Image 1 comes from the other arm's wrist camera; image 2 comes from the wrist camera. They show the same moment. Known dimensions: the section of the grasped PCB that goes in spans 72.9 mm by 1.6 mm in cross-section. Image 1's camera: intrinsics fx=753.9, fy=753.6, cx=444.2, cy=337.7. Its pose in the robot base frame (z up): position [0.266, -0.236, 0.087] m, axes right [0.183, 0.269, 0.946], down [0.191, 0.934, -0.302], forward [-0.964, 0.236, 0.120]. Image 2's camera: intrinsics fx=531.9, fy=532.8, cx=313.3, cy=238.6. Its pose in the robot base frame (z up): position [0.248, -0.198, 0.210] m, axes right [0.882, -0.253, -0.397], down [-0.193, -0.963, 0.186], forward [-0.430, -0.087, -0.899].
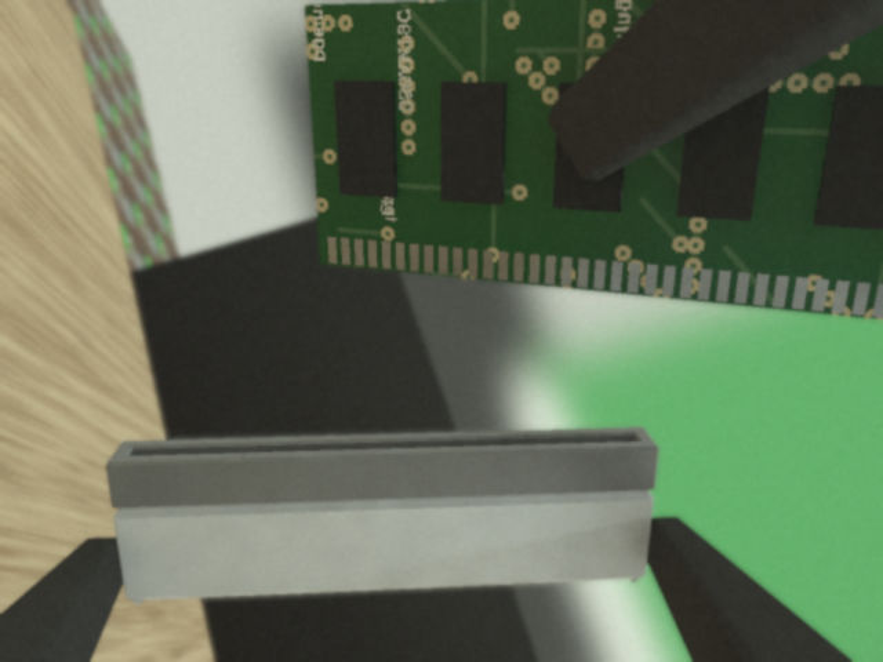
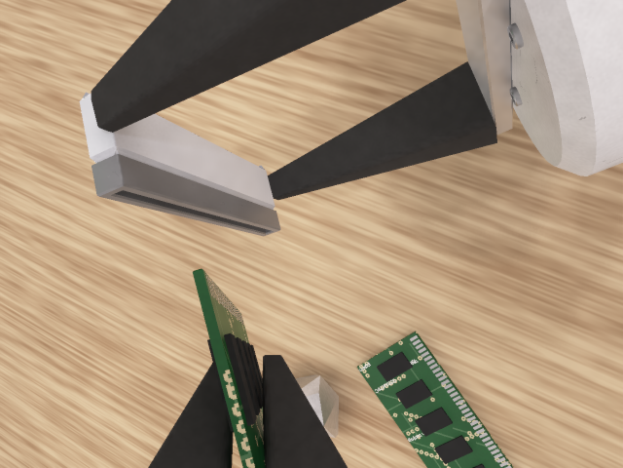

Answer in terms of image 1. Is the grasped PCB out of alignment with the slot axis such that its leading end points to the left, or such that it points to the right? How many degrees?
Right, 0.5°

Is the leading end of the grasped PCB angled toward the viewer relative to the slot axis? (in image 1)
No

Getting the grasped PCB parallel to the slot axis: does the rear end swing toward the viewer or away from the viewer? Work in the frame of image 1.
Away

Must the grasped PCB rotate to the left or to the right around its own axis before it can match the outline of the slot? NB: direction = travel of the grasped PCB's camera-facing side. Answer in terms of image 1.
Right

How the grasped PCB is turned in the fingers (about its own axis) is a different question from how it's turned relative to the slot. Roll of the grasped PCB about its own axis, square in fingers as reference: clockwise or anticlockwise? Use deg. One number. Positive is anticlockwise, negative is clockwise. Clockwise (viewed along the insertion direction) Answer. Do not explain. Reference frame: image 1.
+3.8

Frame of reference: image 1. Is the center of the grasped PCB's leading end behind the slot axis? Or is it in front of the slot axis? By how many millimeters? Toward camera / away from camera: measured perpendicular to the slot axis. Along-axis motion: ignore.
In front, 8.8 mm

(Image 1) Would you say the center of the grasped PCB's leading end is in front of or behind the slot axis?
In front
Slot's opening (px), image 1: (389, 443)
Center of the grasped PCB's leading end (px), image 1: (586, 289)
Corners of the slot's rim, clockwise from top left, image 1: (137, 446), (629, 433), (634, 440), (132, 454)
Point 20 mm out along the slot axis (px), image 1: (387, 312)
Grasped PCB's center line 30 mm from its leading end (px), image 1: (604, 23)
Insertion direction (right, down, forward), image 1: [-0.01, 0.95, 0.32]
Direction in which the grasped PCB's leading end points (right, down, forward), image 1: [0.00, 0.94, 0.35]
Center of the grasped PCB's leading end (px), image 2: (224, 298)
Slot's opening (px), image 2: (211, 217)
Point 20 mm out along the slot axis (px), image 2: (227, 288)
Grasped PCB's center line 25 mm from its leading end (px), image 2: (255, 414)
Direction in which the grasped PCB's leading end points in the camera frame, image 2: [-0.29, -0.94, 0.20]
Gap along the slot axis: 26.2 mm
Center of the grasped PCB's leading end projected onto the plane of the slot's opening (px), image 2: (198, 185)
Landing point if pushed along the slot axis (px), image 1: (573, 478)

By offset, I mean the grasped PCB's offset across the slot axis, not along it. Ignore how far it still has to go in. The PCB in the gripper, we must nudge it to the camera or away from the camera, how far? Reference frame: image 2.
Away from the camera, 27.2 mm.
